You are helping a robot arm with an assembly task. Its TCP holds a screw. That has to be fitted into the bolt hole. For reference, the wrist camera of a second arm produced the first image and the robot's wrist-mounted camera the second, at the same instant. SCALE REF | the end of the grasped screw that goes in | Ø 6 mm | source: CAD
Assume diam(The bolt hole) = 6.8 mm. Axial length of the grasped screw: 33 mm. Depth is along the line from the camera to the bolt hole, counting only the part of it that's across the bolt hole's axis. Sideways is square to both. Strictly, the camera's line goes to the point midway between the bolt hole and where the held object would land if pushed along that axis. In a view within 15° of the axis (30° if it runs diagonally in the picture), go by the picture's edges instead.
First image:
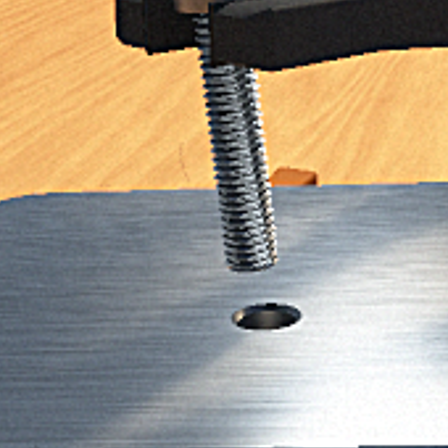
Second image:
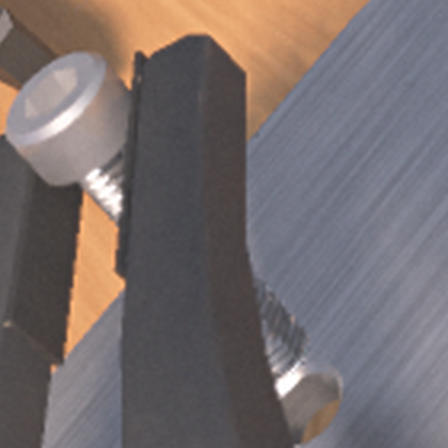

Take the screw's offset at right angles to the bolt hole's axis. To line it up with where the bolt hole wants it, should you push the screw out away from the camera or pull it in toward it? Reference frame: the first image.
Pull in

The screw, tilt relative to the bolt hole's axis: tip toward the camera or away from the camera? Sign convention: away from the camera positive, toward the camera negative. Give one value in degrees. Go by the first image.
1

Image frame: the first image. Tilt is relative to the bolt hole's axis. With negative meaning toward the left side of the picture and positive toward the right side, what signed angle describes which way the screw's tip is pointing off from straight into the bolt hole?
+3°

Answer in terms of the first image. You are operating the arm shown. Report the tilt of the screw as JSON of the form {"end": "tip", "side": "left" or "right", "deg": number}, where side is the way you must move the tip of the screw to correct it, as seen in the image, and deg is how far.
{"end": "tip", "side": "left", "deg": 3}
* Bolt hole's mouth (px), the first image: (266, 316)
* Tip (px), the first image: (251, 263)
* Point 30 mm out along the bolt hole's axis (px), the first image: (248, 39)
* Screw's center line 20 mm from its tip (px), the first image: (229, 80)
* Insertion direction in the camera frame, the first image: [0.04, 0.87, 0.49]
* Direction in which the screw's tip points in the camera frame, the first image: [0.09, 0.86, 0.50]
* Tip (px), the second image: (281, 356)
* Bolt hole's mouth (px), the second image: (303, 403)
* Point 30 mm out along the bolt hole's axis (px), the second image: (92, 190)
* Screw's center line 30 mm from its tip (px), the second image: (71, 116)
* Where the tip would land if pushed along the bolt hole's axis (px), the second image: (319, 395)
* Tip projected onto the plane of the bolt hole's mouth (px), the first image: (255, 313)
